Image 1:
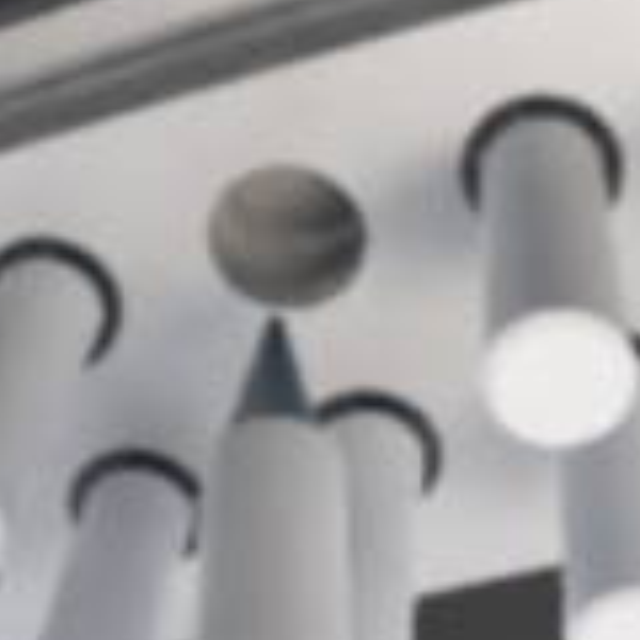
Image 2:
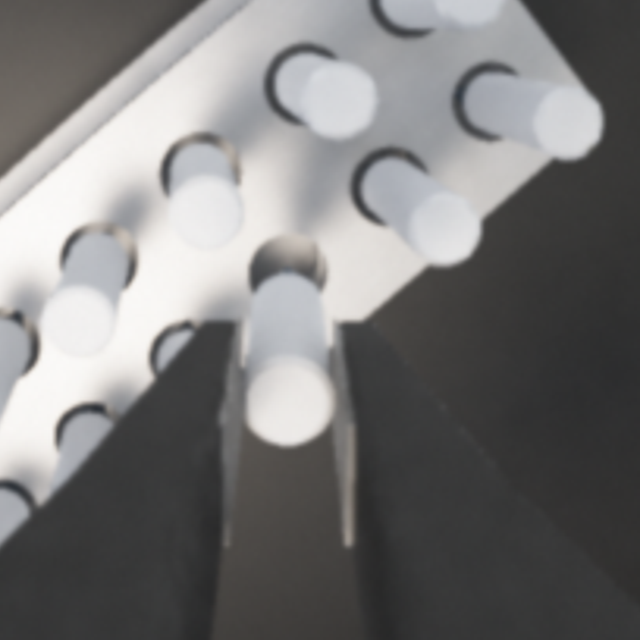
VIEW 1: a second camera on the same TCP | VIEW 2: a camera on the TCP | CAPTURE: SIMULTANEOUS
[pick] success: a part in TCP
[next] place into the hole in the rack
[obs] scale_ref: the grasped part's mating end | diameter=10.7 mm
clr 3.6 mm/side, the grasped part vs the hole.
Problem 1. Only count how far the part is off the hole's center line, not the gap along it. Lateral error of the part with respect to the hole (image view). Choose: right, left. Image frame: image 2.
Left
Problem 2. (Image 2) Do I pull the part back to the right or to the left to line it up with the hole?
right
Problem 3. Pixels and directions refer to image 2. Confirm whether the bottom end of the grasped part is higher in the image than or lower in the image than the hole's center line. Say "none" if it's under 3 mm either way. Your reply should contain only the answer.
Higher
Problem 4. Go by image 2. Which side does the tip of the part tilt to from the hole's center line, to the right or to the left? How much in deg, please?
6 degrees right
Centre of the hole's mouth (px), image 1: [286, 238]
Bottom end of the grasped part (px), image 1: [275, 322]
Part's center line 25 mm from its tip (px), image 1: [273, 450]
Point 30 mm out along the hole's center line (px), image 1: [256, 364]
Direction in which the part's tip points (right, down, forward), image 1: [0.02, -0.57, 0.82]
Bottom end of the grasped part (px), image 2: [287, 271]
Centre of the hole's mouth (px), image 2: [288, 273]
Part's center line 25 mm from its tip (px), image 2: [287, 303]
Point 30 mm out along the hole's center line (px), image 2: [304, 310]
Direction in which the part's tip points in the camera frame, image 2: [0.00, -0.20, 0.98]
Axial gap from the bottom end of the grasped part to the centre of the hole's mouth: 13.2 mm
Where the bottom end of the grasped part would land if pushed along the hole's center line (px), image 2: [281, 257]
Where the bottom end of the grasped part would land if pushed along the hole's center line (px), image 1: [287, 270]
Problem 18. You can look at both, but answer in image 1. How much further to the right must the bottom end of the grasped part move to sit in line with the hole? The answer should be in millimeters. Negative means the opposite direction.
-0.9
